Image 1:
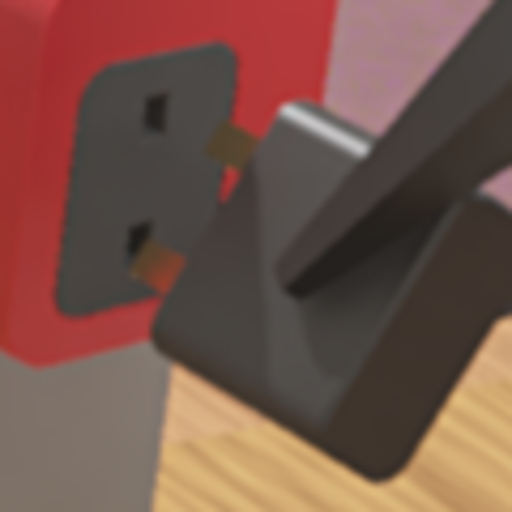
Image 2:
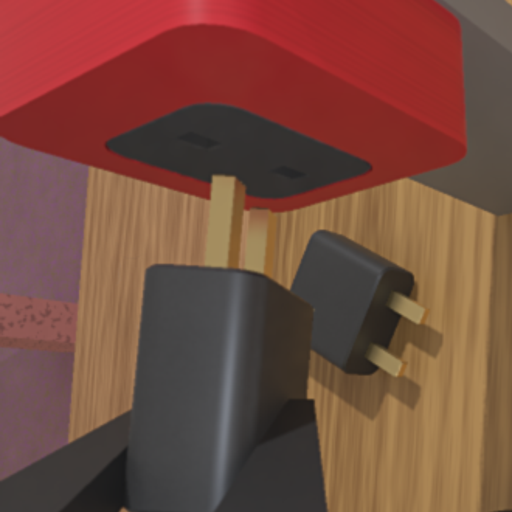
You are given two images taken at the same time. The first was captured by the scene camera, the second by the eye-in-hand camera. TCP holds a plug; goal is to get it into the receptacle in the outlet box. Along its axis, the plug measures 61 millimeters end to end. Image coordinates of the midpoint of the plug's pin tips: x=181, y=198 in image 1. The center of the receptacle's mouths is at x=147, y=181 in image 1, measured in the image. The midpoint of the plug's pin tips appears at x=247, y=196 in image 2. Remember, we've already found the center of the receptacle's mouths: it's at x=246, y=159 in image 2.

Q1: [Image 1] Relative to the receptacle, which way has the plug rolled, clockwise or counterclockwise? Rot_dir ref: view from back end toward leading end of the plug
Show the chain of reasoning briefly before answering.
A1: Across its leading end, its midline runs from x=133, y=275 to x=229, y=121
Matched to the receptacle, that would run from x=171, y=282 to x=191, y=114
So it's rolled about 33° clockwise
=> clockwise

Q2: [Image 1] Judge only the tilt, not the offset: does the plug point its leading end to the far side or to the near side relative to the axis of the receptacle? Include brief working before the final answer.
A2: Leading end at x=181, y=198
50 mm back along its center line: x=385, y=314
If it were straight, that would be at x=412, y=316
The difference has a component of 23.2 px to the near side
At about 4.07 px/mm, that's 23.2 / 4.07 = 5.7 mm
Its back end leans asin(5.7 / 50) = 7° that way, so its leading end points to the far side
=> far side

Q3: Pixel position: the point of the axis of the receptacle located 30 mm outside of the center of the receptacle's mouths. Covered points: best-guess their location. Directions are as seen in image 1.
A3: x=280, y=249

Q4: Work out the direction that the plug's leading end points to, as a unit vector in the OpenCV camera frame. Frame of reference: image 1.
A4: [-0.52, -0.34, 0.78]

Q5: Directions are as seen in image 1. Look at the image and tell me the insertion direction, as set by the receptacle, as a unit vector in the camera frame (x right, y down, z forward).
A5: [-0.62, -0.35, 0.71]

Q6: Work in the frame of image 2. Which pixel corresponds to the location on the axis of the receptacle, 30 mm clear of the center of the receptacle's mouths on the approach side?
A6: x=248, y=306

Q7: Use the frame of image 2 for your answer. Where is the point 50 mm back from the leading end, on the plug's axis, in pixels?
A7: x=226, y=447

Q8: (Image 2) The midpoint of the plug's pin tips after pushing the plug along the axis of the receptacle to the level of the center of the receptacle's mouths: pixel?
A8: x=247, y=159

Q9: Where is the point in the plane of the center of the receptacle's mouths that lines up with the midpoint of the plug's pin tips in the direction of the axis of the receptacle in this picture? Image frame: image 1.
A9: x=148, y=181
